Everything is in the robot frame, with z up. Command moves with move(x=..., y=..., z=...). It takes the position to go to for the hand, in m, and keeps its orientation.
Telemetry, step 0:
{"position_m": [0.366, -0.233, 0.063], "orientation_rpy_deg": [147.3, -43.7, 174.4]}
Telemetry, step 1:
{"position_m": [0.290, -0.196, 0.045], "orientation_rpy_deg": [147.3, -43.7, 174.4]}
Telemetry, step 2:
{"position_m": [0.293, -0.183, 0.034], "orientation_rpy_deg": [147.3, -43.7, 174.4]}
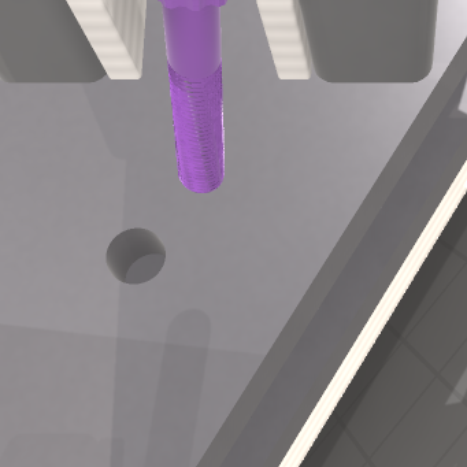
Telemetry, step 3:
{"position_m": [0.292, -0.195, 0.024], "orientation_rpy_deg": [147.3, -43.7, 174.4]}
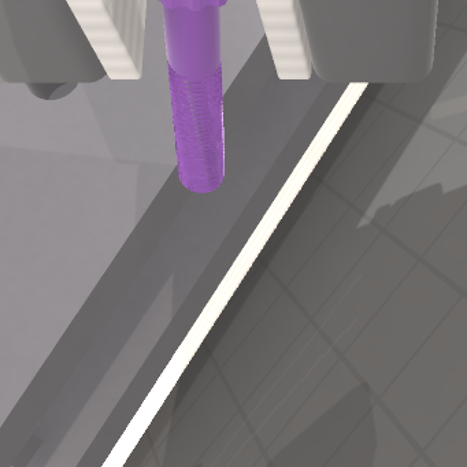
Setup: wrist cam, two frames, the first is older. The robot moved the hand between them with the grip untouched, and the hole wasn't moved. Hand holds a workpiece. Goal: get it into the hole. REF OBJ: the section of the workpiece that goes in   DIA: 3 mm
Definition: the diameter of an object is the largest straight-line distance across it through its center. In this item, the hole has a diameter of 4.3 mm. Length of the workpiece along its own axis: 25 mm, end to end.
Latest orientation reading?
[147.3, -43.7, 174.4]
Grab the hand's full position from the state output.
[0.292, -0.195, 0.024]
